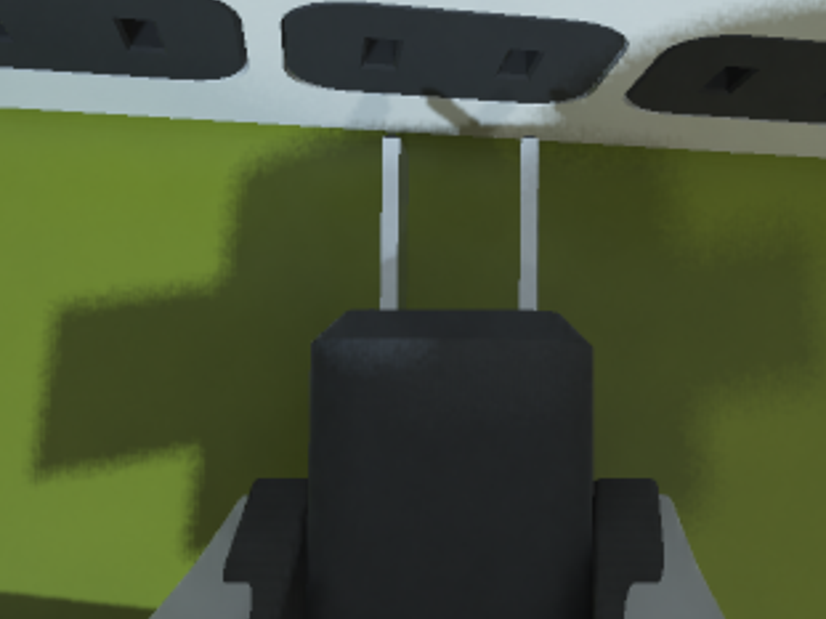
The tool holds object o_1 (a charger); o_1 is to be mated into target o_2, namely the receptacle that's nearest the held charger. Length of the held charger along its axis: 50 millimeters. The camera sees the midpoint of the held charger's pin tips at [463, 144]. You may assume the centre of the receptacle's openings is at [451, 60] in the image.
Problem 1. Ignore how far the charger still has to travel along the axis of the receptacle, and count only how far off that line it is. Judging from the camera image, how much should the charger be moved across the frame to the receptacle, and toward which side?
1.2 mm toward the left
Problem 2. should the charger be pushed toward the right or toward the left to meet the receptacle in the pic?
toward the left
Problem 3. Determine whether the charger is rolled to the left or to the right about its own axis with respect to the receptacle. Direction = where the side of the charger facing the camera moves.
left
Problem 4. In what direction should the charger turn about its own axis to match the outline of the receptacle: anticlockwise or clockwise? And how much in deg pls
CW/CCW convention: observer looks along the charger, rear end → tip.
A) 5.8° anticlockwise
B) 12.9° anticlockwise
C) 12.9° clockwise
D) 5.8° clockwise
C
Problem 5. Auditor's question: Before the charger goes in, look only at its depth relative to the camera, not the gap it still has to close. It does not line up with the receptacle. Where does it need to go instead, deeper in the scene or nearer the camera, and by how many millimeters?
Nearer the camera, 3.1 mm
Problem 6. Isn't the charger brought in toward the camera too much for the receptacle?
No
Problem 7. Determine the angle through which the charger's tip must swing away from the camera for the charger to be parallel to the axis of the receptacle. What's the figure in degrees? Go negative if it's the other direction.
-1.4
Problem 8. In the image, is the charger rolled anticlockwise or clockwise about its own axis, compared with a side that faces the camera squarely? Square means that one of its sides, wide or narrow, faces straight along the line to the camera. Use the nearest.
anticlockwise
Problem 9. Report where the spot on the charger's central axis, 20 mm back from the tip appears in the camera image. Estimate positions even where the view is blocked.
[461, 354]
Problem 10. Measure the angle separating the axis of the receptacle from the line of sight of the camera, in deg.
71.2°
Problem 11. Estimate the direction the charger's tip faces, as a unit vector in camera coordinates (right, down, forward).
[0.01, -1.00, 0.05]
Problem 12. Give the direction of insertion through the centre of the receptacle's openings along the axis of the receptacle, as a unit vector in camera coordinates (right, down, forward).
[0.00, -1.00, 0.02]
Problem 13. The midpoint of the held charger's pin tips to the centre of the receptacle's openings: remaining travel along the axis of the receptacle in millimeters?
6.9 mm
